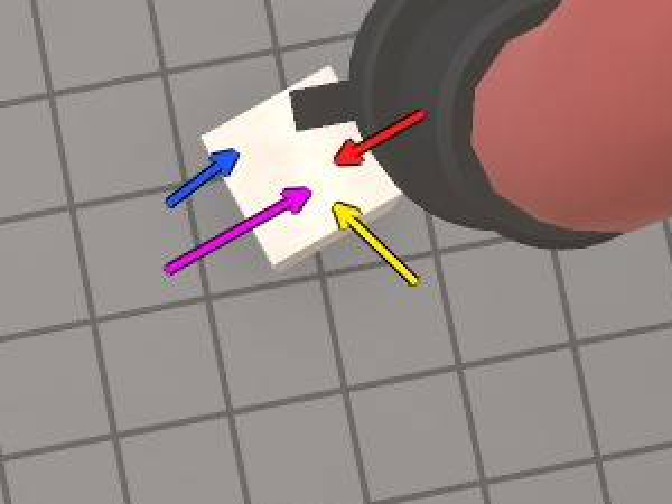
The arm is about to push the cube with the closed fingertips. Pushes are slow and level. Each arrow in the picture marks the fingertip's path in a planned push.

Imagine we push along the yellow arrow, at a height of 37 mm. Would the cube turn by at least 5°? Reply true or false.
false
